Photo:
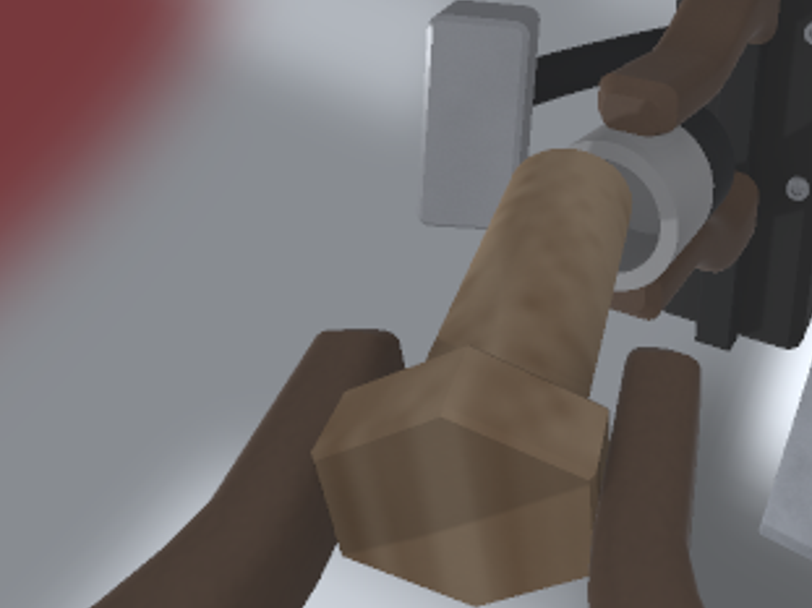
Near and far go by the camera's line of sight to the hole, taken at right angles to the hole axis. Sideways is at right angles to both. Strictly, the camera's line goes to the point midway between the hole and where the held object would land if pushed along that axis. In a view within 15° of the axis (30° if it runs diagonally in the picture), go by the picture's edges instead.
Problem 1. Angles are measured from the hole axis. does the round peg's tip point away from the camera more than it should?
yes
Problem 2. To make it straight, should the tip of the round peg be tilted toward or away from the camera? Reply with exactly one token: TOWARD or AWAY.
TOWARD
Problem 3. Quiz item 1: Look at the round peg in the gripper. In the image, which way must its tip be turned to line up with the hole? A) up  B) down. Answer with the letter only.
B
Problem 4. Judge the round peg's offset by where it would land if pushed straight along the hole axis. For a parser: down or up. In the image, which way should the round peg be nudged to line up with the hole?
down
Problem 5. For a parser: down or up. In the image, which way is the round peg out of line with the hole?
up
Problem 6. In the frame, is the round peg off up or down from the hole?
up
